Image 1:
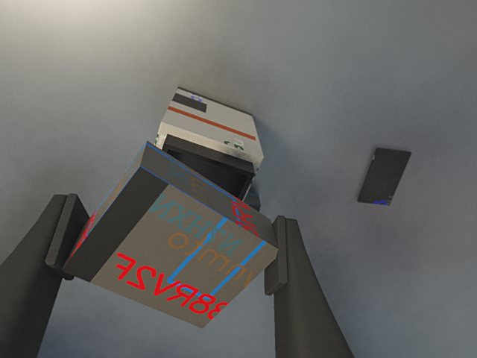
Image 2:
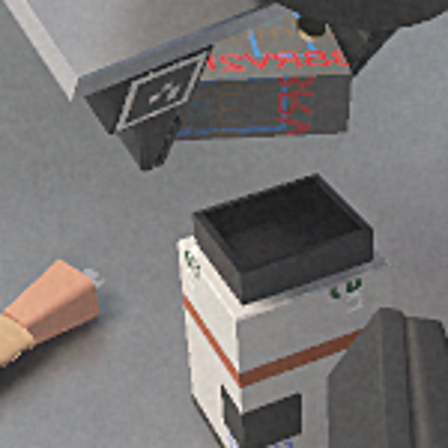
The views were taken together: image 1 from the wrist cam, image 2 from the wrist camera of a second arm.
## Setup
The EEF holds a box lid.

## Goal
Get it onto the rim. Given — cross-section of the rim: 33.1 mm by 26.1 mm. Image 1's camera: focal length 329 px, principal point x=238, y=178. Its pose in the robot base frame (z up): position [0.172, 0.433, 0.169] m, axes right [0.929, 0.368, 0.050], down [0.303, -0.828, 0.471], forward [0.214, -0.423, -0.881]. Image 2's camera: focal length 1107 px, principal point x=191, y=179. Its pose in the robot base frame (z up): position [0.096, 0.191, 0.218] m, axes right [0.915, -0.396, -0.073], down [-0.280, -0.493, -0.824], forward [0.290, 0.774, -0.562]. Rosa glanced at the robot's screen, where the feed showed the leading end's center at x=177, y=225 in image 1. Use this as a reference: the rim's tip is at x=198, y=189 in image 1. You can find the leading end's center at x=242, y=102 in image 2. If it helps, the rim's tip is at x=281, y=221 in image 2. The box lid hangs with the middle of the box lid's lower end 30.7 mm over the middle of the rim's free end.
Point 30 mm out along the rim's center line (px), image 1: x=192, y=243
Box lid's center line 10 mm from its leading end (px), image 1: x=176, y=250
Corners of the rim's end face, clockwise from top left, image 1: x=163, y=143, x=255, y=173, x=228, y=229, x=144, y=205
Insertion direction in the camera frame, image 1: [-0.05, -0.47, 0.88]
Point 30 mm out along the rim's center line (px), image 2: x=277, y=108
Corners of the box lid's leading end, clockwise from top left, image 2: x=148, y=73, x=318, y=66, x=347, y=133, x=157, y=142
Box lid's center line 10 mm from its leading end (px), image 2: x=243, y=60
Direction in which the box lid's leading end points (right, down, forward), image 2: [0.00, 0.85, 0.52]
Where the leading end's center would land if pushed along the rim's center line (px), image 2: x=249, y=216
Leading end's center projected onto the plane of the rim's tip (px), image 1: x=187, y=173

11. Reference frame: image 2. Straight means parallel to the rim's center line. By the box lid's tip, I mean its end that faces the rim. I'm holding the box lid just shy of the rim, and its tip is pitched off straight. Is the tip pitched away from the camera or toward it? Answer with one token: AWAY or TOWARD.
TOWARD

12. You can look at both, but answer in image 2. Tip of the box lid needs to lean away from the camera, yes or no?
Yes

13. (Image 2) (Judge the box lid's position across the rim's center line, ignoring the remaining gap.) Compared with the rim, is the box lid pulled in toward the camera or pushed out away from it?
Pushed out

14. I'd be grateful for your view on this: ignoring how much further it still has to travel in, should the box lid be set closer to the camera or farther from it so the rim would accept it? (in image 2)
closer

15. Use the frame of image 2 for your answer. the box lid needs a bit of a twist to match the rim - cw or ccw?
ccw

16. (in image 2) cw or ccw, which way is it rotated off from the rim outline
cw

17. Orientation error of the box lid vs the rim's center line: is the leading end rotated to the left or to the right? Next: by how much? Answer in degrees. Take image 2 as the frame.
4° left

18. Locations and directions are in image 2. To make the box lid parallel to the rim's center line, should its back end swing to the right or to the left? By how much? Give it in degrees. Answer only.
4° left

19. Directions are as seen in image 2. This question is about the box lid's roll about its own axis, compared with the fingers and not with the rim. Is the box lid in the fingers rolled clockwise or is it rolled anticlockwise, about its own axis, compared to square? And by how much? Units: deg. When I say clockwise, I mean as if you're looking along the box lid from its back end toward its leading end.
31° clockwise

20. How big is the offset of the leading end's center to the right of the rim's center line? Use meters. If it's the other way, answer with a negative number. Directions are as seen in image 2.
-0.0073

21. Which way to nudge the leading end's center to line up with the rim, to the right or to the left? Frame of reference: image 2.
Right

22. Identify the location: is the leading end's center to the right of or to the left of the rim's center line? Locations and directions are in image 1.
Left

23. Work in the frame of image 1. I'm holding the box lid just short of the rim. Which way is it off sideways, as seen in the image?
Left.
